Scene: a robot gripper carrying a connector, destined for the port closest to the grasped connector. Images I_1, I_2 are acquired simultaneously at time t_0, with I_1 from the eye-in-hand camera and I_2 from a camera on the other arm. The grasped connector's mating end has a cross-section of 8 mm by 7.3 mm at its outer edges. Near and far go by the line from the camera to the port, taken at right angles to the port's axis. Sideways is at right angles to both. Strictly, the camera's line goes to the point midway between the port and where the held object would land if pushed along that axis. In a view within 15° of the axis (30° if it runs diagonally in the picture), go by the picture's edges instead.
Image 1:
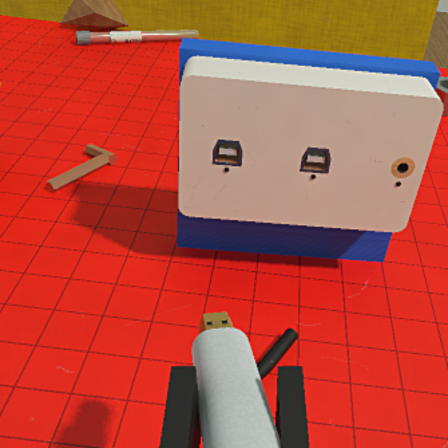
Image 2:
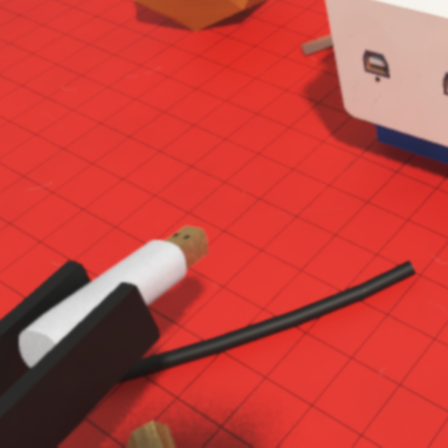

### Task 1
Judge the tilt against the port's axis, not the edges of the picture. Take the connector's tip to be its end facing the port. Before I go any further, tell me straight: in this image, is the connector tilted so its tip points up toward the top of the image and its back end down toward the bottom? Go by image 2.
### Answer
No
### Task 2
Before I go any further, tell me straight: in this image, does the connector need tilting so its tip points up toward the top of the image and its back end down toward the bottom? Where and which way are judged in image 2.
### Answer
Yes
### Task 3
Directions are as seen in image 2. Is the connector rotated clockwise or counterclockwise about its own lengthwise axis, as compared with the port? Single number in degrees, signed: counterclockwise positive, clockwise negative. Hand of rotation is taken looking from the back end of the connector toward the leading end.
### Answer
+5
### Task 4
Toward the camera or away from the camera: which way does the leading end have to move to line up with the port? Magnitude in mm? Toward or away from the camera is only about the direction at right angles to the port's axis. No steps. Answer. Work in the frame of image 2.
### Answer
away, 0.7 mm
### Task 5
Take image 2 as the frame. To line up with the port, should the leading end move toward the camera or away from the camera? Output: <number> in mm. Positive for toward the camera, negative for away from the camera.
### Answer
-0.7
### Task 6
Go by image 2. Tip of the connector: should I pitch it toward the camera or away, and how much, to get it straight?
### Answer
Toward, 19°
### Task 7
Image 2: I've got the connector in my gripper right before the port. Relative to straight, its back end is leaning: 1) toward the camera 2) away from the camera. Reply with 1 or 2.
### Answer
1
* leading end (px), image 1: (215, 326)
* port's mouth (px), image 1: (227, 153)
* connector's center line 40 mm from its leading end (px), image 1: (237, 426)
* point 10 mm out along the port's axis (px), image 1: (226, 166)
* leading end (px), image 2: (196, 238)
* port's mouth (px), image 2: (375, 63)
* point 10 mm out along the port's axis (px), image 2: (359, 79)
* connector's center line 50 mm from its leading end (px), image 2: (54, 342)
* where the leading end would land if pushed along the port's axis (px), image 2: (375, 61)
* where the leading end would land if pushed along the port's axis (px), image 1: (228, 150)
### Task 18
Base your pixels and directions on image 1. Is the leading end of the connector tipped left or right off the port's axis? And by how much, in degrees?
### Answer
left, 7°
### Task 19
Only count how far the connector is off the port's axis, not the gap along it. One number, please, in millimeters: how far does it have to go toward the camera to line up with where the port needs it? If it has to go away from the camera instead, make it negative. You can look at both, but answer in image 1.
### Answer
-0.9 mm
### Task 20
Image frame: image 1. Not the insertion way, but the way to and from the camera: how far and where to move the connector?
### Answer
0.9 mm farther from the camera
